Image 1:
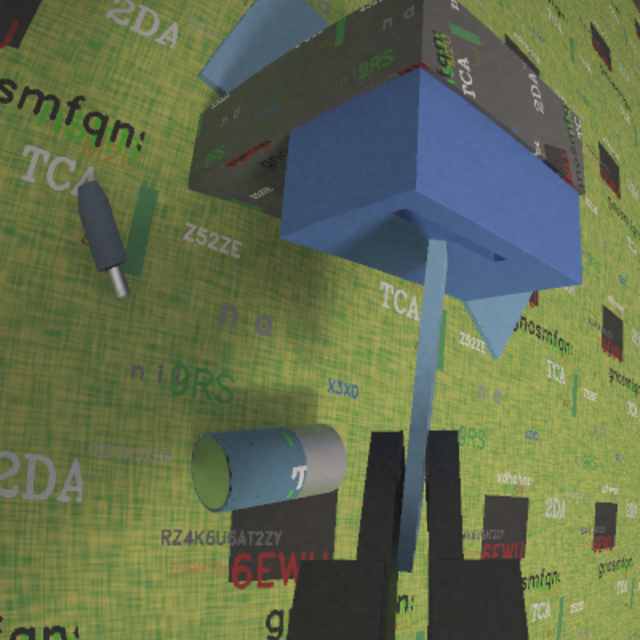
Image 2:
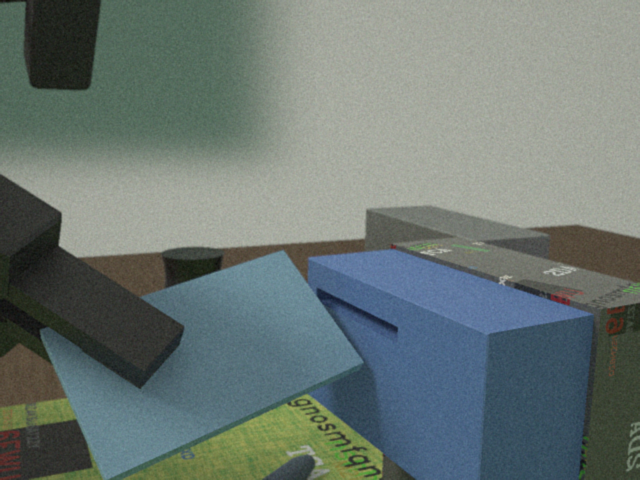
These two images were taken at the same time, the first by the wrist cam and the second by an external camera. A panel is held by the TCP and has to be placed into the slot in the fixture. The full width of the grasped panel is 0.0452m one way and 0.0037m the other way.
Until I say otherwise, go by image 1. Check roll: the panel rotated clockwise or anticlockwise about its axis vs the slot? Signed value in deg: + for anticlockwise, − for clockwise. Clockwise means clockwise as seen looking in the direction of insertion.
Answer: -37

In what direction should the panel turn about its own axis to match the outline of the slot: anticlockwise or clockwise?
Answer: anticlockwise

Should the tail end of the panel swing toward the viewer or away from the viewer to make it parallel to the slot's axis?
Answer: toward

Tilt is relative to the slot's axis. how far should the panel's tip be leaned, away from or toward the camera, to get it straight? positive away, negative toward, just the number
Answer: +11°

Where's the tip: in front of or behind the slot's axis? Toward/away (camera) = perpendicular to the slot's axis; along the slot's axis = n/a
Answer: in front

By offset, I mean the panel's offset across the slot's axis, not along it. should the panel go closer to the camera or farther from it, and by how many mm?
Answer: farther from the camera, 6 mm

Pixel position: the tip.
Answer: (439, 254)

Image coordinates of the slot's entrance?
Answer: (455, 237)

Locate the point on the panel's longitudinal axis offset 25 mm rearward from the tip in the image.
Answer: (429, 351)

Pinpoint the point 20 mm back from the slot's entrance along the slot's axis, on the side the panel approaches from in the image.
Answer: (454, 309)

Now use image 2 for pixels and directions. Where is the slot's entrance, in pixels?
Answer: (353, 312)

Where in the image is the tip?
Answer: (320, 306)

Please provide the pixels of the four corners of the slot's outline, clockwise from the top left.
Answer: (316, 287), (397, 326), (397, 343), (316, 300)

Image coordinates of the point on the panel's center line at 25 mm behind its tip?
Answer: (248, 334)

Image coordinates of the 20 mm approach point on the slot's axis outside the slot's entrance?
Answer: (292, 321)

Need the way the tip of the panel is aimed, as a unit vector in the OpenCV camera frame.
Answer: [0.82, -0.27, 0.51]

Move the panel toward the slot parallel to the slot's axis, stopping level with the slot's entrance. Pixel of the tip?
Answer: (340, 304)

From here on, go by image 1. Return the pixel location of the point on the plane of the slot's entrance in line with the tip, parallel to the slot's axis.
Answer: (440, 228)

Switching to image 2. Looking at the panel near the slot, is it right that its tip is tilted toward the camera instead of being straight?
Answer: No

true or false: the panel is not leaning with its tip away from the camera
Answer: false

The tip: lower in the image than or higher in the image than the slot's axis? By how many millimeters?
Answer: 3 mm higher

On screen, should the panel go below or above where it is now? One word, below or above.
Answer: below
